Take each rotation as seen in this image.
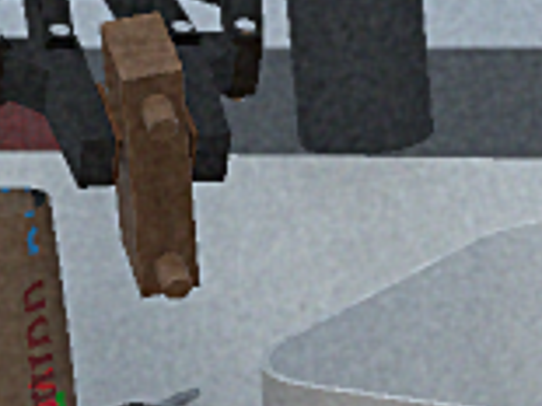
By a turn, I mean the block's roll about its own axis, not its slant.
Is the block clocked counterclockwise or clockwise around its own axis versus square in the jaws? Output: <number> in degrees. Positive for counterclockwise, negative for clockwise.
10
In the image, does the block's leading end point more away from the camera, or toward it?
toward
